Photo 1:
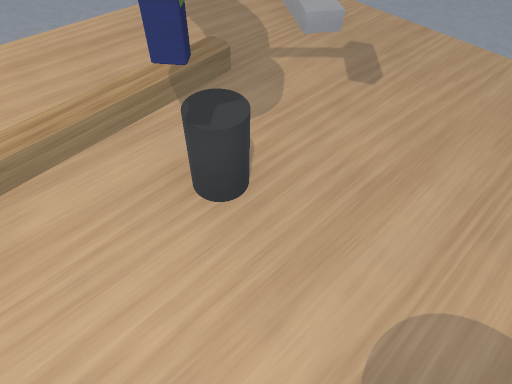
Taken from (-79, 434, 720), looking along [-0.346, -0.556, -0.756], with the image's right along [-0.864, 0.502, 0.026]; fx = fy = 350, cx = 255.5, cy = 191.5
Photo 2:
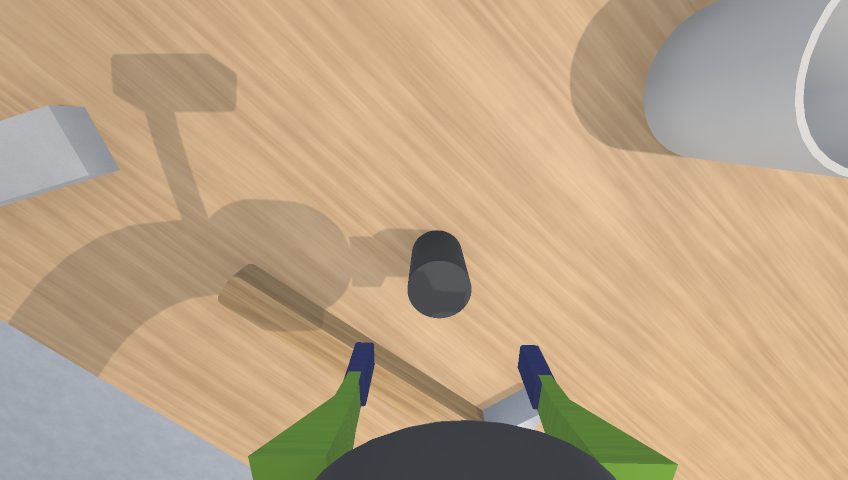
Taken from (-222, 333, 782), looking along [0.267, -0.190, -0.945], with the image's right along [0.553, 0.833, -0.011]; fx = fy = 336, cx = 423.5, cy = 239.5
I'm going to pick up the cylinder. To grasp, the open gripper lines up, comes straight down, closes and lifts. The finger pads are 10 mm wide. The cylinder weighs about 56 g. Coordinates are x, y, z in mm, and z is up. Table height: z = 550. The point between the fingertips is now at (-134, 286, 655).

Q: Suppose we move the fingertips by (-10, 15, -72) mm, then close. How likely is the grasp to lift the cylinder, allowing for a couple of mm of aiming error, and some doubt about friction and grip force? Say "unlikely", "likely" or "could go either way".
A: could go either way

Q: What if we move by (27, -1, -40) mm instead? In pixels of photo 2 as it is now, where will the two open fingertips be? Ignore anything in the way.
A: (410, 342) and (521, 344)
